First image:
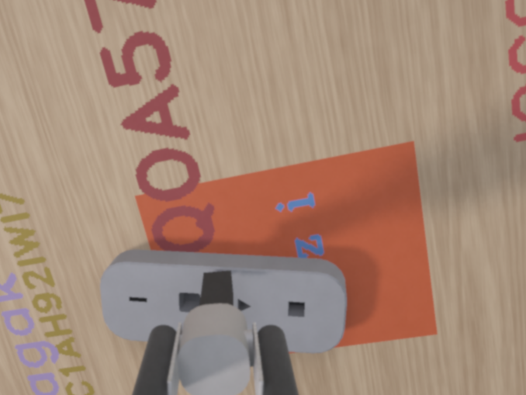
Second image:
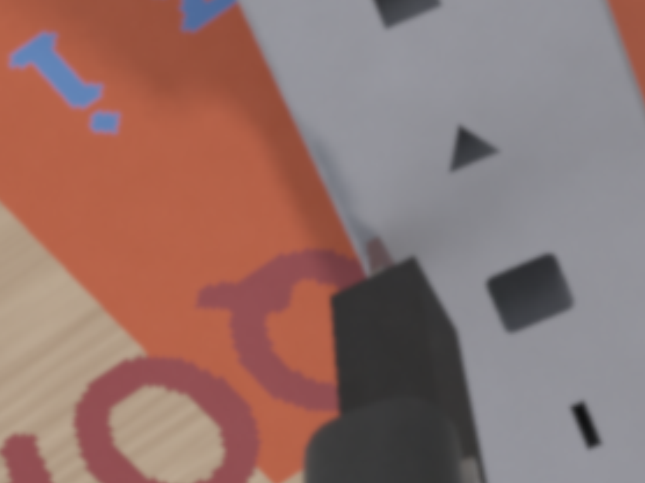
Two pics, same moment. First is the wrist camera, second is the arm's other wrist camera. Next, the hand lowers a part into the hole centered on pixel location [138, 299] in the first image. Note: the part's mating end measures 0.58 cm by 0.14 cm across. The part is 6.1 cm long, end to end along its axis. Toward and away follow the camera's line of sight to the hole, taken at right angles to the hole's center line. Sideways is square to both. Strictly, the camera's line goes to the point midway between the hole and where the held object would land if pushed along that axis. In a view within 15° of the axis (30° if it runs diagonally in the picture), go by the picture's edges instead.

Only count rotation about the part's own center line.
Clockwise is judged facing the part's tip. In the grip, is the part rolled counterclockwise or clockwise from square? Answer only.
clockwise

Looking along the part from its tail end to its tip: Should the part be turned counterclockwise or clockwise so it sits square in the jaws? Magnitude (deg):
clockwise, 5°
